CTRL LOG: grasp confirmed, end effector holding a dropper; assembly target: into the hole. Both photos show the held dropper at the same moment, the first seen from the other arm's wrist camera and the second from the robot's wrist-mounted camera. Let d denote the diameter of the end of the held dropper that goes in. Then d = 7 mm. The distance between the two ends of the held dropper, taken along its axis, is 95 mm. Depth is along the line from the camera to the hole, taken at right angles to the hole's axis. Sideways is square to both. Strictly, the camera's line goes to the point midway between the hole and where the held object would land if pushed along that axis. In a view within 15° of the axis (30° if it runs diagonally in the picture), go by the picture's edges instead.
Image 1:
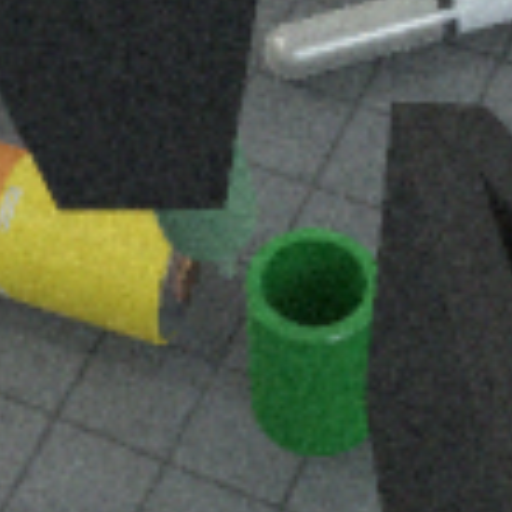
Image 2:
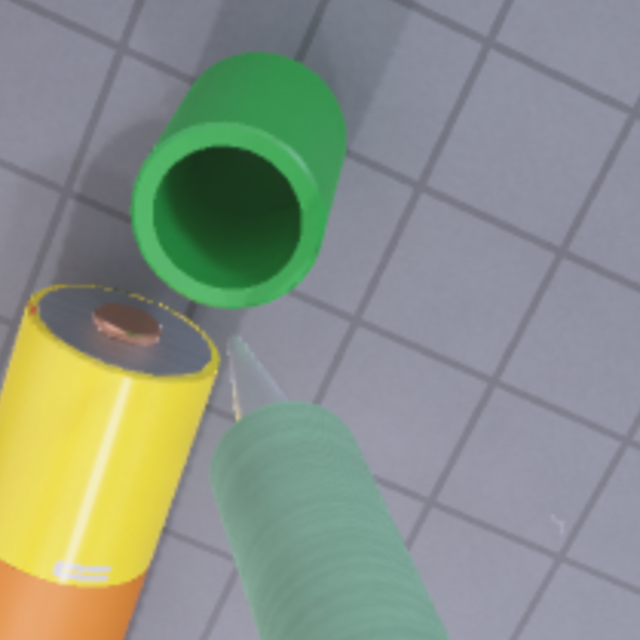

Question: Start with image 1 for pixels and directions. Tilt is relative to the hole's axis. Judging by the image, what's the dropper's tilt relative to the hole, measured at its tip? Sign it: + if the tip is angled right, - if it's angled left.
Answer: 4.5°
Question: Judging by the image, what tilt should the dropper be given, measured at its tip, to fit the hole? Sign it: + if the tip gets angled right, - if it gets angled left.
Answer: -4.5°
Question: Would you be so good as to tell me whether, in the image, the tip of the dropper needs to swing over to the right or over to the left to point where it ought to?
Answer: It needs to swing 4.5° over to the left.
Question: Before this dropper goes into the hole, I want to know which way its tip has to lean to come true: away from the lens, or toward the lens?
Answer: Toward the lens
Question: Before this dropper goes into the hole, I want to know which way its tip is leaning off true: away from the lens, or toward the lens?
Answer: Away from the lens
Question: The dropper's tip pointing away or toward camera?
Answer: away
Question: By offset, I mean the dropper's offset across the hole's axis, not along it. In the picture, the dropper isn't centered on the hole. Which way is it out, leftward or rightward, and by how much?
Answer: Leftward, 11.1 mm
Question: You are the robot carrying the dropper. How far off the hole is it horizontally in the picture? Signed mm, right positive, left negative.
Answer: -11.1 mm
